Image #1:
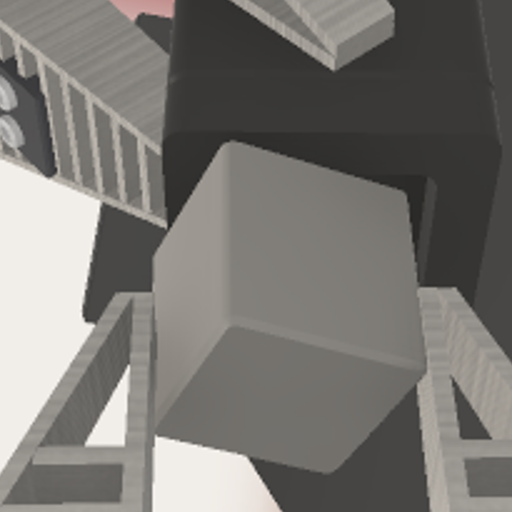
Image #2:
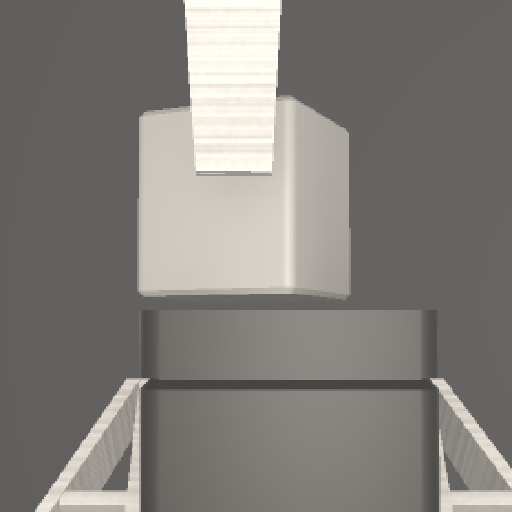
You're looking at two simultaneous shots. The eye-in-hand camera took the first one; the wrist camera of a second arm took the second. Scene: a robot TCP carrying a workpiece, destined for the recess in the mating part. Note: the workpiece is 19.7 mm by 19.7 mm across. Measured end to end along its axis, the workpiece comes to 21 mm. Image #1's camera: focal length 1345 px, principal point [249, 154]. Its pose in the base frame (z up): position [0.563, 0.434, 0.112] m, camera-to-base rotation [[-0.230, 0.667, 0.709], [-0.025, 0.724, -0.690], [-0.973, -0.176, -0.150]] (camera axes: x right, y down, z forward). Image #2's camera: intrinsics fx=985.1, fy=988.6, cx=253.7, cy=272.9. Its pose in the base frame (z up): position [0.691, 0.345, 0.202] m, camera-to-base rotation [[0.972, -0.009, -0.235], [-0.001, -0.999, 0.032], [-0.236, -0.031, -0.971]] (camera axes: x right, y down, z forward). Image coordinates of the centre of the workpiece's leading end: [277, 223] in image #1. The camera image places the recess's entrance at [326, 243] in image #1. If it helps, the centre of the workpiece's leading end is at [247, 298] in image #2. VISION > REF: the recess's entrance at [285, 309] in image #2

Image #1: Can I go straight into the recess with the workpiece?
Not yet. Twist the workpiece 24° anticlockwise, as seen from its rear end. Move the workpiece 5 mm to the right and 5 mm away from the viewer. Then push it straight in.
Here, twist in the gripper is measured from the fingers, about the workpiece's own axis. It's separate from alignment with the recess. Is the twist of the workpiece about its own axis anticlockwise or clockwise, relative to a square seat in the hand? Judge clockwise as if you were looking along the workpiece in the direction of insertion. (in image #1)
clockwise
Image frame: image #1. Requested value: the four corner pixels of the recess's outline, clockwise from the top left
[221, 172], [438, 175], [420, 307], [225, 304]
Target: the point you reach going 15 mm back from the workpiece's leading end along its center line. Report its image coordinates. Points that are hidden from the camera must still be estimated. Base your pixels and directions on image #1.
[282, 346]
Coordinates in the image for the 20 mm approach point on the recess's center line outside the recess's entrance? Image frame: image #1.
[330, 408]
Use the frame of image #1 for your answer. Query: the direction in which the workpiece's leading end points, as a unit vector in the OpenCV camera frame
[-0.01, -0.73, 0.69]
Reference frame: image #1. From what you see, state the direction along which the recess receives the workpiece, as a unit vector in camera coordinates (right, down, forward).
[0.02, -0.72, 0.69]
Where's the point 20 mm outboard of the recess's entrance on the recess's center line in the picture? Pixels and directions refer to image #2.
[285, 148]
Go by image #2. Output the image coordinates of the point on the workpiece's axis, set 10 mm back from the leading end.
[247, 214]
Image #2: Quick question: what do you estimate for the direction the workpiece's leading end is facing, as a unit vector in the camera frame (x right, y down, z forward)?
[0.00, 1.00, -0.07]
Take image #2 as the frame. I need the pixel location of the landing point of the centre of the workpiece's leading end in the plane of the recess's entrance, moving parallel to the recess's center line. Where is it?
[247, 309]
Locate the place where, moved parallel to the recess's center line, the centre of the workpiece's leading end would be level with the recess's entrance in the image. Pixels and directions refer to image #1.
[277, 213]
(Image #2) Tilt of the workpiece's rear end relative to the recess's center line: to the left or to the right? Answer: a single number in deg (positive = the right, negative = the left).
0
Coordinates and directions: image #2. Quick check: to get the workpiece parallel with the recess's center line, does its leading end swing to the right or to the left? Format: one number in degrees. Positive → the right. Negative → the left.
0
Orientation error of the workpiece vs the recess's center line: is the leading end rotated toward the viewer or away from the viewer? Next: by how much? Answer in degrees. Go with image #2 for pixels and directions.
2° toward
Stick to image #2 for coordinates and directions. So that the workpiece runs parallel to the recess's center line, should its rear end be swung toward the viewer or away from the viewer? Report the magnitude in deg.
2° toward
